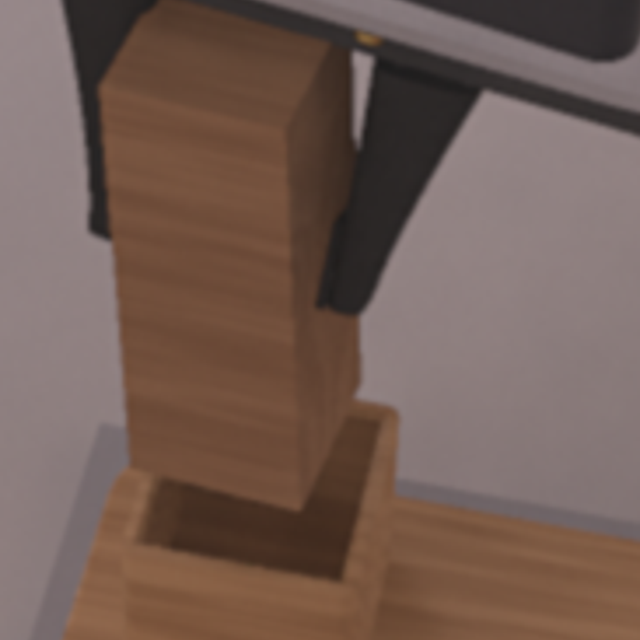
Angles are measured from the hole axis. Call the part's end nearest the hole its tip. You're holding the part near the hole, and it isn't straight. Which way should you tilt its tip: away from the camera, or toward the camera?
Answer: away

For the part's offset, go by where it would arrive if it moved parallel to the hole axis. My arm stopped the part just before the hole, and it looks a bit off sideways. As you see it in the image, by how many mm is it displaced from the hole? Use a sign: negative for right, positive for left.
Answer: +3 mm

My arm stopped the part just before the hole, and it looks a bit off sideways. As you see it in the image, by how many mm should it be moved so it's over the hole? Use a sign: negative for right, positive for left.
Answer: -3 mm

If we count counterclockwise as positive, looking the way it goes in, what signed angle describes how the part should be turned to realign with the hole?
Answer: 8°

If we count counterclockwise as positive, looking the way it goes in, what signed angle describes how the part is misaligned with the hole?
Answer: -8°

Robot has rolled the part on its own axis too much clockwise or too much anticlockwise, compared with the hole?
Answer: clockwise

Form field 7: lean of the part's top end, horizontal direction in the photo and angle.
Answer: Left, 3°

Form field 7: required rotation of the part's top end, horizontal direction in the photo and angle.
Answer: Right, 3°
